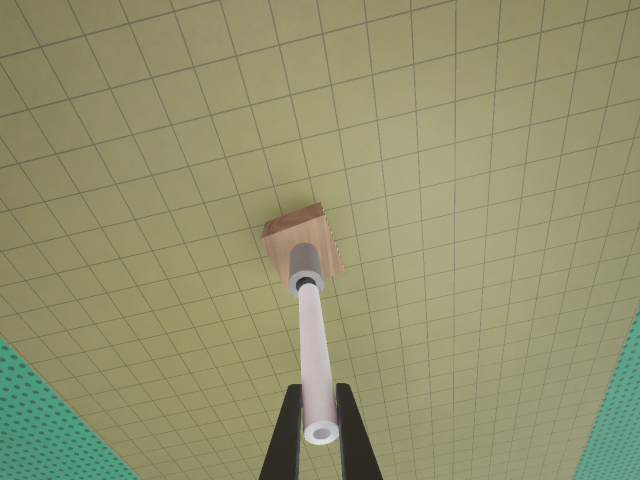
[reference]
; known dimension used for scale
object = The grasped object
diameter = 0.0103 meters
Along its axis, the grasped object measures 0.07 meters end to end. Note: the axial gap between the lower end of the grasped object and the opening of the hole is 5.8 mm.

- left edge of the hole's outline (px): (295, 286)
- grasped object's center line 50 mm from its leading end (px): (316, 374)
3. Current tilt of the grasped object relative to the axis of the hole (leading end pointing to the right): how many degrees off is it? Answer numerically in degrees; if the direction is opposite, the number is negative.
-0.8
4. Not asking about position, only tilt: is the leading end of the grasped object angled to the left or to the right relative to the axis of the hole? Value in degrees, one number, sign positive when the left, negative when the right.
+0.8
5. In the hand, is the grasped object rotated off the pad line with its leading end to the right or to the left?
left
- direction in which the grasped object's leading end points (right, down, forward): [-0.08, -0.41, 0.91]
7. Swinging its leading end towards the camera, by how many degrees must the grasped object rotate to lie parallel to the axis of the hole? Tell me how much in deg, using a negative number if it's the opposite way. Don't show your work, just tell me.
+0.3
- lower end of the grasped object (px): (308, 292)
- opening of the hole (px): (306, 286)
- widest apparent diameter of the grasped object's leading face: 20 px
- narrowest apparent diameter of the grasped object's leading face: 17 px
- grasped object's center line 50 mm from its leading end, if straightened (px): (314, 374)
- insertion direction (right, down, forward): [-0.06, -0.42, 0.91]
